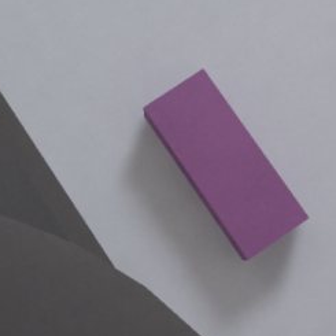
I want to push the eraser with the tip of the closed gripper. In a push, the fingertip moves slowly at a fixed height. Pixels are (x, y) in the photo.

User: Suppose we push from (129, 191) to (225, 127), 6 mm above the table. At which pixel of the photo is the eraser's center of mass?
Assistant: (223, 165)

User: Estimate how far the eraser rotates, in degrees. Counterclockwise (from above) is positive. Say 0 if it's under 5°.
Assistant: -39
